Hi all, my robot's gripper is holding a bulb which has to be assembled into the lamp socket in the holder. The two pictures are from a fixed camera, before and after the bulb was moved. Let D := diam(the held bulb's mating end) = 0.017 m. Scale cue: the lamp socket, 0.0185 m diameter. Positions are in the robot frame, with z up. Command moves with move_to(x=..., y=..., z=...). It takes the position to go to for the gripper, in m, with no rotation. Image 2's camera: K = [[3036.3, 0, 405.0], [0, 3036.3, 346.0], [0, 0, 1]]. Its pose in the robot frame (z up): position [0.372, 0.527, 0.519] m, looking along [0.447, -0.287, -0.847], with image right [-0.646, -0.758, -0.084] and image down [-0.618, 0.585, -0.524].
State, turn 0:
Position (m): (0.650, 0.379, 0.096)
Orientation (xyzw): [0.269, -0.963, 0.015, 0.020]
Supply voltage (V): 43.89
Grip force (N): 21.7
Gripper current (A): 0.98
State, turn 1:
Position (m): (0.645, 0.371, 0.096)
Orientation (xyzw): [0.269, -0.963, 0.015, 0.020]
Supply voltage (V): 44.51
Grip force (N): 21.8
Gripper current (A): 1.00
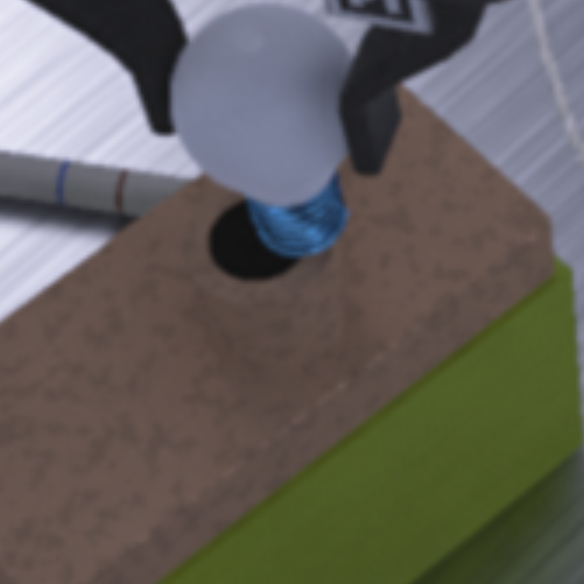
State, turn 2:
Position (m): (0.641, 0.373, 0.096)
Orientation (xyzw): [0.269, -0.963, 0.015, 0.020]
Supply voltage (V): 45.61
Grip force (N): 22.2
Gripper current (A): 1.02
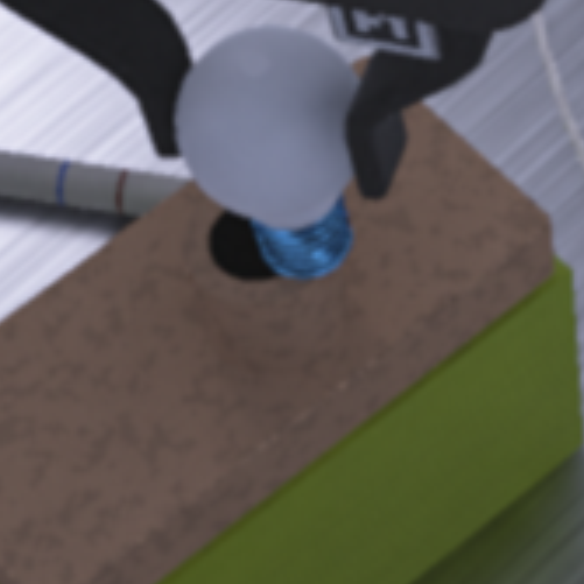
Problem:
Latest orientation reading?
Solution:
[0.269, -0.963, 0.015, 0.020]
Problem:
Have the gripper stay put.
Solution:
move_to(x=0.641, y=0.373, z=0.096)
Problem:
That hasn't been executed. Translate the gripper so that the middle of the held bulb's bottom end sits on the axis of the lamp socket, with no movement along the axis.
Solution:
move_to(x=0.649, y=0.379, z=0.096)
